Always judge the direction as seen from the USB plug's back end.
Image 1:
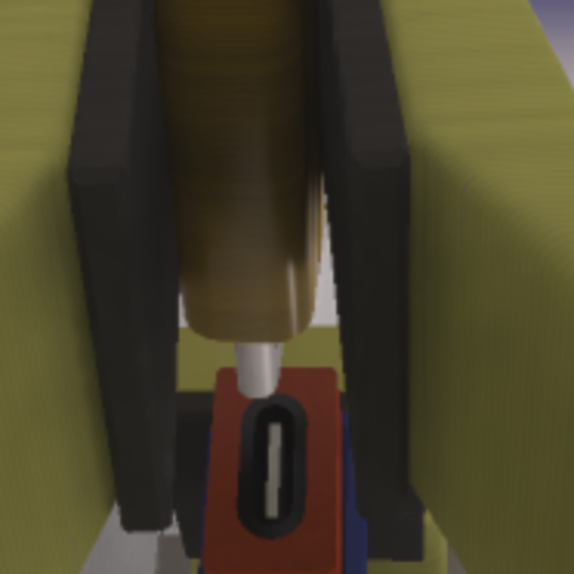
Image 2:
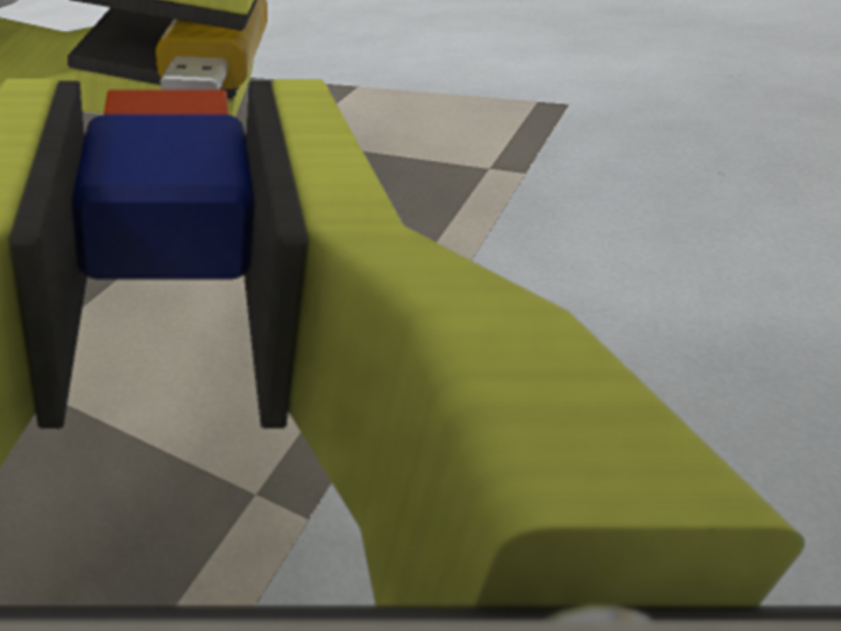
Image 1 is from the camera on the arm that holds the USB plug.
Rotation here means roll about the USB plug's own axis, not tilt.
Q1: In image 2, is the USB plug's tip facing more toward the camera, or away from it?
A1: toward

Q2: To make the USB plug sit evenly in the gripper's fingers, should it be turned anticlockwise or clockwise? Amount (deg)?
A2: 9° anticlockwise

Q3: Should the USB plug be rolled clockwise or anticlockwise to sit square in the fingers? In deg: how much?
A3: 9° anticlockwise
